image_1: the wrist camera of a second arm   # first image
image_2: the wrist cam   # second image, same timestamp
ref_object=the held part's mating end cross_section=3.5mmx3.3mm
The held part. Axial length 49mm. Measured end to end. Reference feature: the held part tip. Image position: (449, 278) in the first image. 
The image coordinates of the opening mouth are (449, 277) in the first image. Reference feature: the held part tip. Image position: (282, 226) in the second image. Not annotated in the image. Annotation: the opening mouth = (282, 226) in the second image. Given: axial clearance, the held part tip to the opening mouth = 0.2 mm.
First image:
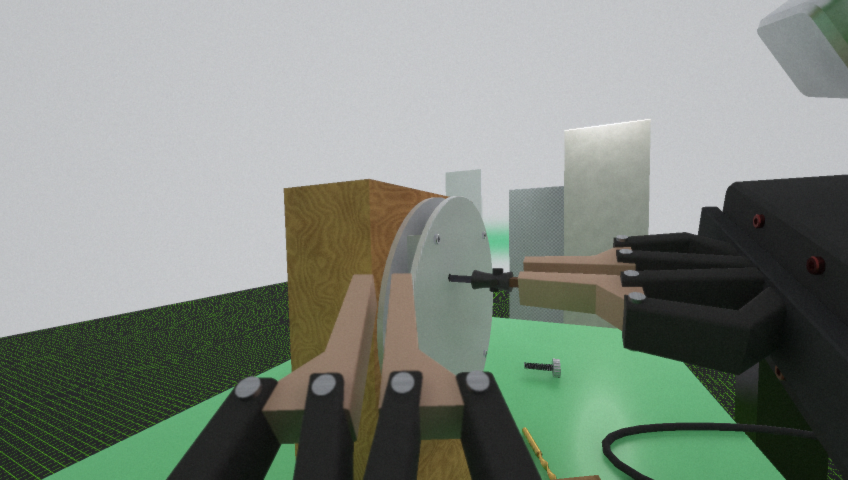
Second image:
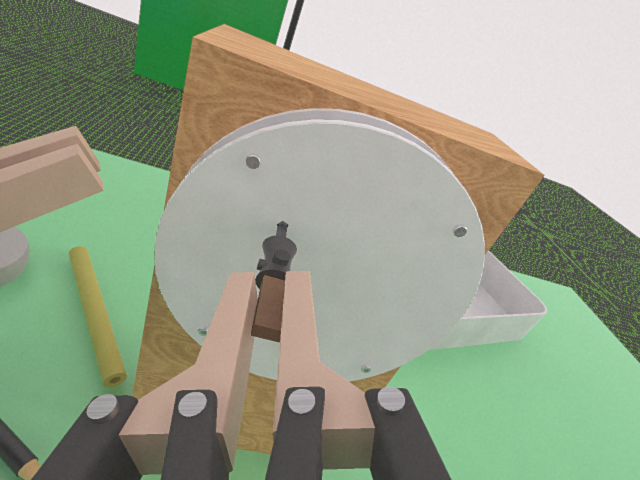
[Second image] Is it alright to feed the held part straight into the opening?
Yes. It's lined up and straight, so slide it straight in.
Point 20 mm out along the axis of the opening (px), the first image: (489, 279)
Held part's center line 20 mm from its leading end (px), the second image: (277, 261)
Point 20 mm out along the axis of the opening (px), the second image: (278, 260)
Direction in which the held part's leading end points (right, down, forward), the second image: [-0.01, -0.56, 0.83]
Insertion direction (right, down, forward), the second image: [-0.02, -0.55, 0.83]
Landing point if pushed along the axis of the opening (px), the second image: (282, 226)
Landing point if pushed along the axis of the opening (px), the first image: (449, 278)
